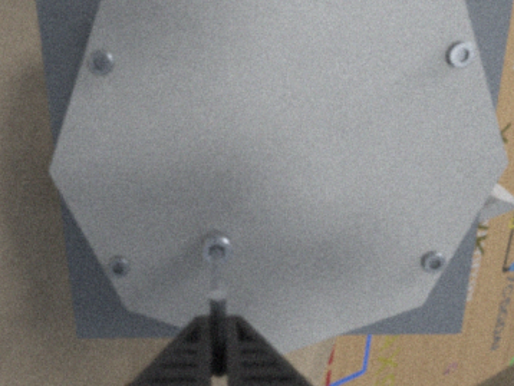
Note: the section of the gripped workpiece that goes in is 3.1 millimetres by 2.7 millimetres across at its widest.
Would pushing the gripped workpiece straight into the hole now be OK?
Yes. It's lined up and straight, so guide it straight in.

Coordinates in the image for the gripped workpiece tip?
(216, 252)

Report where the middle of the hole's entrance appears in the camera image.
(216, 252)

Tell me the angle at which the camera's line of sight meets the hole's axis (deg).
29

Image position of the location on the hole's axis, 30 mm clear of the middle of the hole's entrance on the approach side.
(218, 332)

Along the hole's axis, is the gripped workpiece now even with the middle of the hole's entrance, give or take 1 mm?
Yes

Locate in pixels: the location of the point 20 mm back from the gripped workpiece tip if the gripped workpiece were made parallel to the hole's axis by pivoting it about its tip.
(217, 300)

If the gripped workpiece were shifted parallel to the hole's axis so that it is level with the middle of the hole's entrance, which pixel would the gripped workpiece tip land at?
(216, 252)

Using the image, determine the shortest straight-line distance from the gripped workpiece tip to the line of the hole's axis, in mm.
0

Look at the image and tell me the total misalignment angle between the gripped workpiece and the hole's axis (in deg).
0
